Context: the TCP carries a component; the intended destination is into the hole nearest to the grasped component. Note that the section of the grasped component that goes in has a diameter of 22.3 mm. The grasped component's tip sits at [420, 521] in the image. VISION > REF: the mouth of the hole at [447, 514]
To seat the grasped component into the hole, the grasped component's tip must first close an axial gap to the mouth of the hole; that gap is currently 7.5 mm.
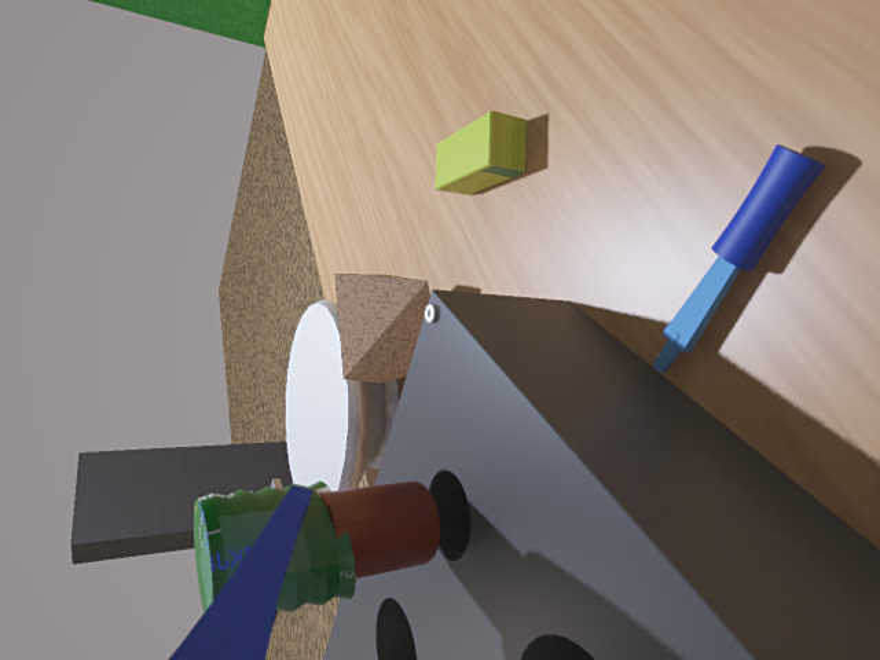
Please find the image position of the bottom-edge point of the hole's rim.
[453, 559]
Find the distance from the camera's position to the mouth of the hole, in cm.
17.1 cm
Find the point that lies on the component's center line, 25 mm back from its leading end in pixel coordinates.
[335, 535]
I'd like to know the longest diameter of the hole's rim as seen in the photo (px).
88
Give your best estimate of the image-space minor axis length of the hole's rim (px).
40
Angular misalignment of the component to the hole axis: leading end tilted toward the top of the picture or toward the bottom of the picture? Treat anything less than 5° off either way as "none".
none
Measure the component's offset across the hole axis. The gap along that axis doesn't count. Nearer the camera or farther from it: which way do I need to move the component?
Nearer the camera.
